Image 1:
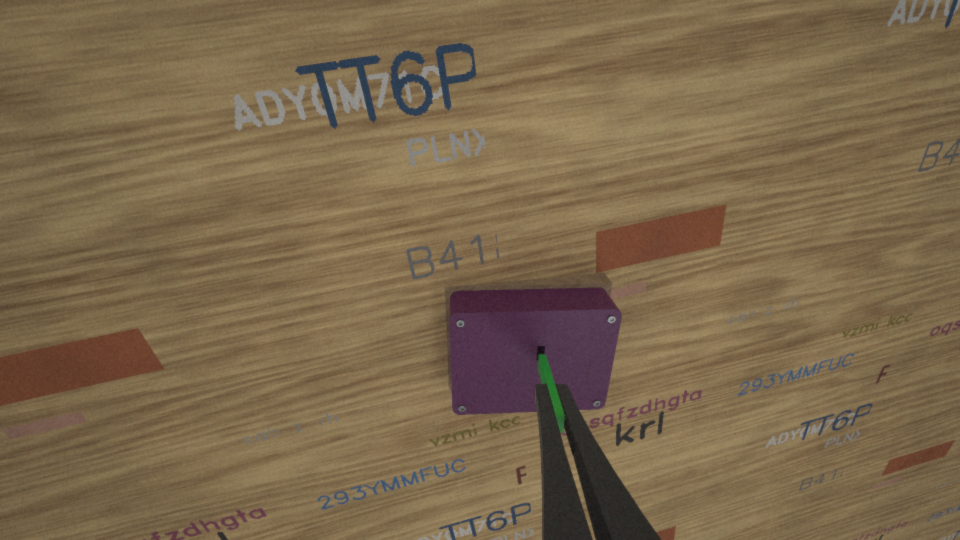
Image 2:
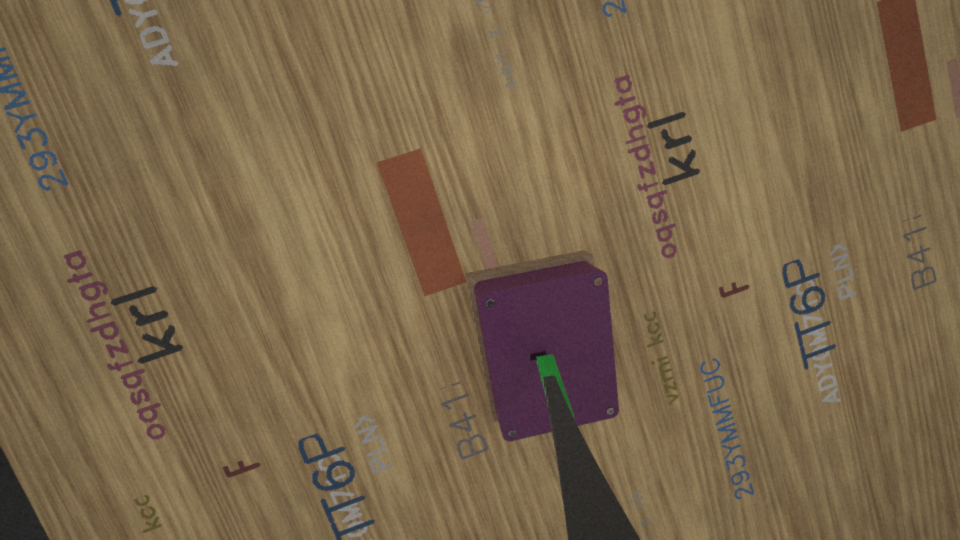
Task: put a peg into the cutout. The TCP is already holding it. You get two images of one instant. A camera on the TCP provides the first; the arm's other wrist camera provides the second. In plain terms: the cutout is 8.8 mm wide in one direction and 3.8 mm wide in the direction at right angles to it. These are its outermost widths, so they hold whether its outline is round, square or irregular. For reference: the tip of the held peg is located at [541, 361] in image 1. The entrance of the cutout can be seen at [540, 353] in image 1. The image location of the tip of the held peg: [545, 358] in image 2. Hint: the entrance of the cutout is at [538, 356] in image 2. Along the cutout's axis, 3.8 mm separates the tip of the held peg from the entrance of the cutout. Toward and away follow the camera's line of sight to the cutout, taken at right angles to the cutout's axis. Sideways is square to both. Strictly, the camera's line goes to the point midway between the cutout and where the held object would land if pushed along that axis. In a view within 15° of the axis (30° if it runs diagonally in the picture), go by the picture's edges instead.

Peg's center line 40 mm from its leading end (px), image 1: [556, 412]
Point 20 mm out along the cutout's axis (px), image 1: [549, 379]
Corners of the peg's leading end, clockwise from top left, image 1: [538, 354], [545, 354], [544, 369], [537, 369]
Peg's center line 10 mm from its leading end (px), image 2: [548, 369]
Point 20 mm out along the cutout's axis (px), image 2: [549, 374]
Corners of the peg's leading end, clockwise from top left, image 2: [536, 356], [552, 354], [553, 360], [537, 362]
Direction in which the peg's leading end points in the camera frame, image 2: [0.00, -0.31, 0.95]
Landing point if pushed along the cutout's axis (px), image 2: [542, 355]
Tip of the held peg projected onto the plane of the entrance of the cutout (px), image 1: [540, 357]

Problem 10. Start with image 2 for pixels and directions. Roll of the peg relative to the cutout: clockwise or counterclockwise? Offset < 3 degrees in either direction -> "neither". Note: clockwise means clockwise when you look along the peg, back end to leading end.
neither

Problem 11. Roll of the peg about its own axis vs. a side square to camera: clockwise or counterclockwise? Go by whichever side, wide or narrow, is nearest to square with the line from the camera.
Clockwise

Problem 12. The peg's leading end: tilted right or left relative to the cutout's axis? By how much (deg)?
Right, 8 degrees

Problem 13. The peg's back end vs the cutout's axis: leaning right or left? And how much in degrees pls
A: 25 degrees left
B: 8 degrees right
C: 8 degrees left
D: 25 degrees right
C

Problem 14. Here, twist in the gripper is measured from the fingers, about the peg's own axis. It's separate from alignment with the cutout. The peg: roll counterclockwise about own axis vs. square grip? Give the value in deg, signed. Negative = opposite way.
0

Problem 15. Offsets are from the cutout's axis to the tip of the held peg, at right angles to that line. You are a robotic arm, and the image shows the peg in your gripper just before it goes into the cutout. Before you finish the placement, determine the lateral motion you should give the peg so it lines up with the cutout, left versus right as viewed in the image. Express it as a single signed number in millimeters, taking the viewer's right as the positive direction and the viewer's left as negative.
-2.2 mm

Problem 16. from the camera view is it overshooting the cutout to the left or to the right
to the right
